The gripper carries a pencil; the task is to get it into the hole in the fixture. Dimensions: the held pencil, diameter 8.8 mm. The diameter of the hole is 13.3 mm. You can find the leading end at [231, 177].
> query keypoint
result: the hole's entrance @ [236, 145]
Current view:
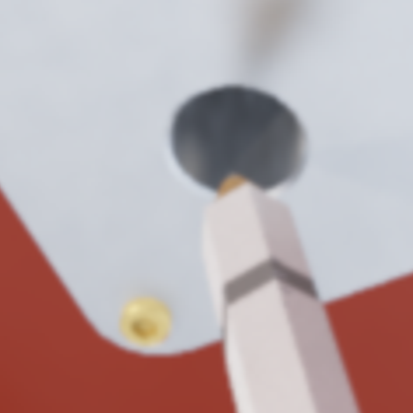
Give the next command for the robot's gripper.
Swing the pencil's back end 9 deg left and 17 deg away from the camera, pivoting on its leading end. Shift the pencil 1.9 mm away from the camera. Then slide it straight in.

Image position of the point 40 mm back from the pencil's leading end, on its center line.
[282, 360]

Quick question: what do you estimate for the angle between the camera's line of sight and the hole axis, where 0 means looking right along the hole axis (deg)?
36 deg

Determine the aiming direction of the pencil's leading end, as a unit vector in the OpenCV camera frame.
[-0.22, -0.21, 0.95]

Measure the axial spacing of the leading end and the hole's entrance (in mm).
7.7 mm

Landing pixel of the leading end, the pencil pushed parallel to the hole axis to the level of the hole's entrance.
[239, 129]
